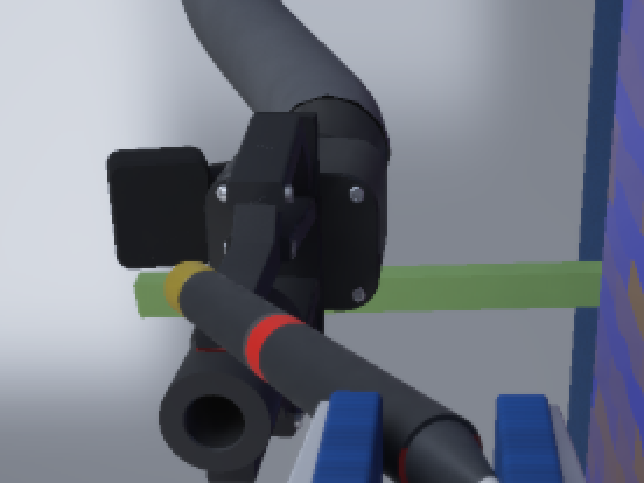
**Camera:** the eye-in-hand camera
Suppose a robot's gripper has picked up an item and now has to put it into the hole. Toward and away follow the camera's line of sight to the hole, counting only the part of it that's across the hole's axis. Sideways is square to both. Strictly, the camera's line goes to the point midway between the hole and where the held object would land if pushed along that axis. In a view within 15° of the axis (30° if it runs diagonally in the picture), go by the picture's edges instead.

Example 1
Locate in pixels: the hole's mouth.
[214, 422]

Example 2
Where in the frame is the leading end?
[190, 287]

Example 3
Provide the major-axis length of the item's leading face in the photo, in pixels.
45 px

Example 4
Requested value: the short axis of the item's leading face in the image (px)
43 px

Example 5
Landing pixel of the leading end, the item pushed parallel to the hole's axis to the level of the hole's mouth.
[204, 264]

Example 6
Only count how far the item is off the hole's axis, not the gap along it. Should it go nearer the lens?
No

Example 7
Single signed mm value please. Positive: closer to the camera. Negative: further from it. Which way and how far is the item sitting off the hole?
33

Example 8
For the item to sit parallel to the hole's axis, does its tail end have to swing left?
Yes

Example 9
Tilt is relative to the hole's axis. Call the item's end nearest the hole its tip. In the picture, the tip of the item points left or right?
left

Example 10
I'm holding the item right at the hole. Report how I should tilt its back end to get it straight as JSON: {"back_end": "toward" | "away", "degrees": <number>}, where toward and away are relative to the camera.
{"back_end": "away", "degrees": 20.6}

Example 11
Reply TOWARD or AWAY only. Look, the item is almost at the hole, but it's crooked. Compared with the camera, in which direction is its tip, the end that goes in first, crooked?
AWAY

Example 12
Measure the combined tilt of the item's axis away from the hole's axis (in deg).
28.6°
